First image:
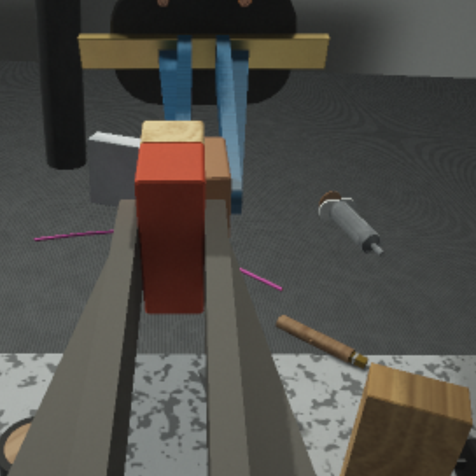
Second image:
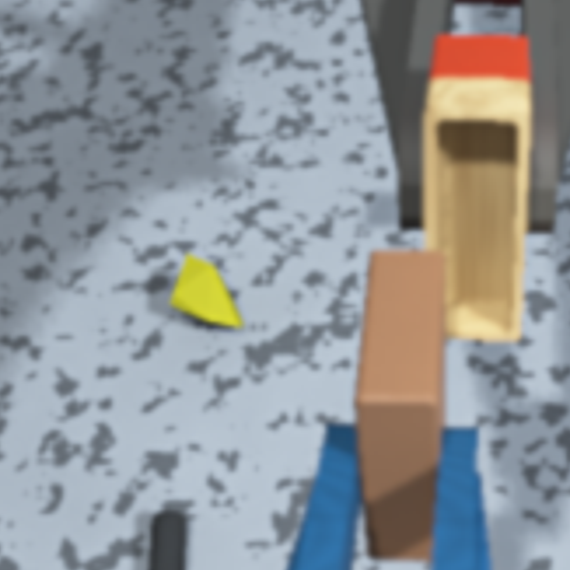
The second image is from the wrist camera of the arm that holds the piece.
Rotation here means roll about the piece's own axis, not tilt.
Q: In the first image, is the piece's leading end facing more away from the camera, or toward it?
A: Toward
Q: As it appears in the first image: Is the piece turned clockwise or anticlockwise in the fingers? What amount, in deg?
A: 0°
